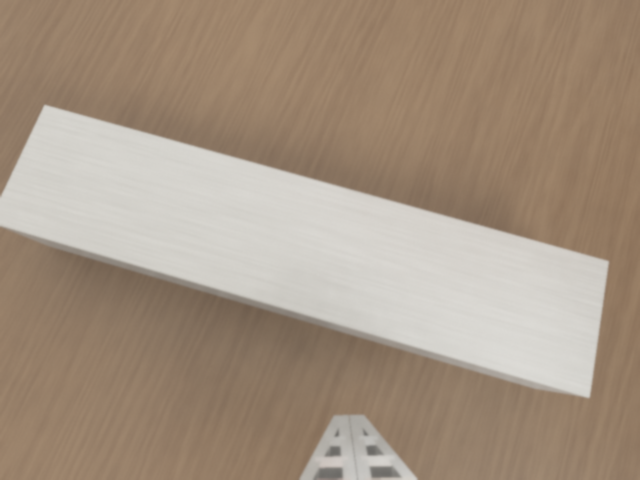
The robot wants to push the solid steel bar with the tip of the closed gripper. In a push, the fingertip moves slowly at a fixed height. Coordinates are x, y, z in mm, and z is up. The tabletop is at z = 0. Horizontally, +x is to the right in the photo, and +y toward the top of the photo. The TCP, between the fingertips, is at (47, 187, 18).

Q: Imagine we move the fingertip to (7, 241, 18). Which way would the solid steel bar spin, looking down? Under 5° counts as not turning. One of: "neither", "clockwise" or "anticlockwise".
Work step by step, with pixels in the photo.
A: The push goes from (348, 427) to (216, 240).
In the photo, it goes mostly up.
The center of mass is at (300, 253).
The push's line passes left of the center of mass.
Pushing up, left of the center of mass, turns it clockwise.
Answer: clockwise

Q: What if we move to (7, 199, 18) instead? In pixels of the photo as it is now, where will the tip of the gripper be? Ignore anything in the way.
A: (209, 384)

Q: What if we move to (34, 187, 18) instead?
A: (304, 427)

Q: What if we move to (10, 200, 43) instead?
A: (198, 384)

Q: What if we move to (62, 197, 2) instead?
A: (391, 385)

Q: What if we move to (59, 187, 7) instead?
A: (387, 421)

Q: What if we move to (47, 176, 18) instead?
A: (349, 469)
